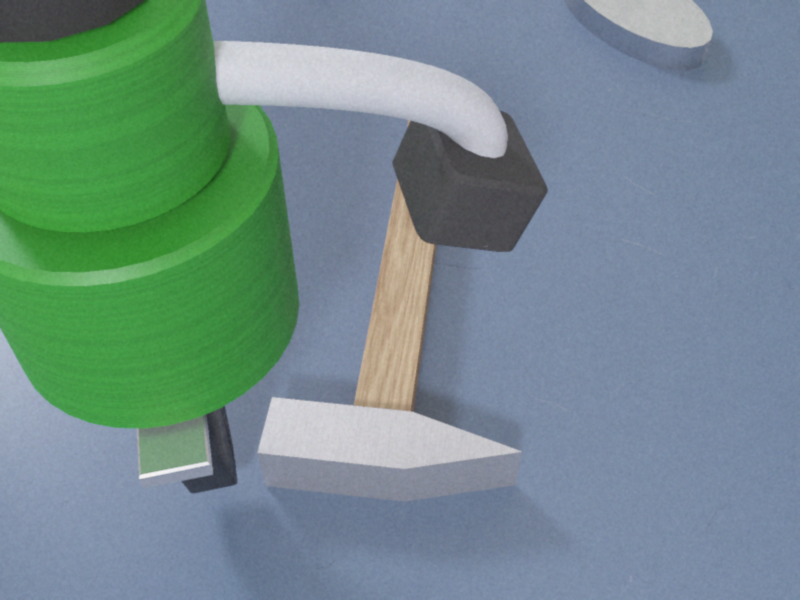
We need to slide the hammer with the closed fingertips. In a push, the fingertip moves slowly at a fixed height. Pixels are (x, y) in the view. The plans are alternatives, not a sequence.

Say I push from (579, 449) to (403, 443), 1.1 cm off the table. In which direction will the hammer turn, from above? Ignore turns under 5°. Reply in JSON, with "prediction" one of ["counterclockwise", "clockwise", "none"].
{"prediction": "clockwise"}

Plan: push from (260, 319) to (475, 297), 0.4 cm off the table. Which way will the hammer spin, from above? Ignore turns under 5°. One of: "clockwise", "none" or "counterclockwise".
clockwise

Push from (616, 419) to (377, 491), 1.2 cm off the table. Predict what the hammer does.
It slides, and turns clockwise by about 40° (seen from above).

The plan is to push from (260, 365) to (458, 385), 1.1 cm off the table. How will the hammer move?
It slides, and turns clockwise by about 50° (seen from above).

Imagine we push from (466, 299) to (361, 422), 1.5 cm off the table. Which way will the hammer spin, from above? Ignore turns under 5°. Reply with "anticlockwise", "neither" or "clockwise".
anticlockwise

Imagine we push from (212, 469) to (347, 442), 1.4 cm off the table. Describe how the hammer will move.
It slides, and turns counterclockwise by about 10° (seen from above).

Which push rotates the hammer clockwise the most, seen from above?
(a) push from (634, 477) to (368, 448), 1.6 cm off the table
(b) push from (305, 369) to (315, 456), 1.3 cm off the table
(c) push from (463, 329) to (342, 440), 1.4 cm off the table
(a)

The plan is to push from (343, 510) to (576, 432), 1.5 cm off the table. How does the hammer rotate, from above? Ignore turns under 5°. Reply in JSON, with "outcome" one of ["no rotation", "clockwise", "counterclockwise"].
{"outcome": "counterclockwise"}

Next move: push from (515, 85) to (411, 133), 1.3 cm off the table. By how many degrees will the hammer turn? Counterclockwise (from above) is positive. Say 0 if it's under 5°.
9
